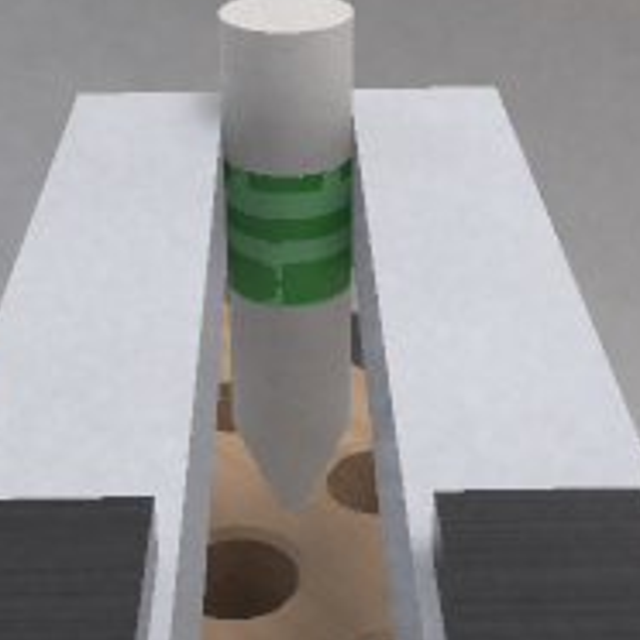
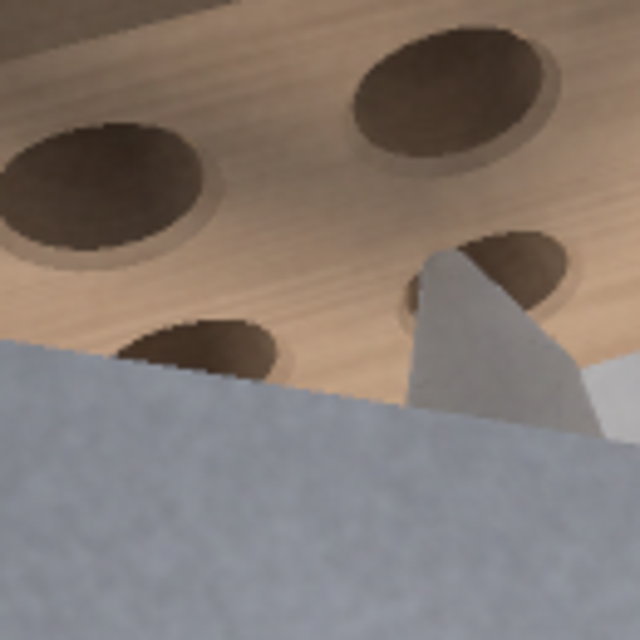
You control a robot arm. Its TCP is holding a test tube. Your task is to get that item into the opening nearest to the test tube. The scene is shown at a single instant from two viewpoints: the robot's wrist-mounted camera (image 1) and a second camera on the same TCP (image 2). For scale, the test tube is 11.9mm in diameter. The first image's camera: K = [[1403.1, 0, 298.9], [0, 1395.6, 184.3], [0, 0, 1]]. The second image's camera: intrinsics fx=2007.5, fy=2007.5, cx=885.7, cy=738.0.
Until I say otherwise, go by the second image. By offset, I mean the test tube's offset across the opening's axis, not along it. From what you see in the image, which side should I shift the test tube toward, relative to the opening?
The right
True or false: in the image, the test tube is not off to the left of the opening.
False
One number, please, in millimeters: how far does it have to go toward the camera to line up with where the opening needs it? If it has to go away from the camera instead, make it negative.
+4.4 mm
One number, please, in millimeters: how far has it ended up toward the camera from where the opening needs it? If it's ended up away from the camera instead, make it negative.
-4.4 mm
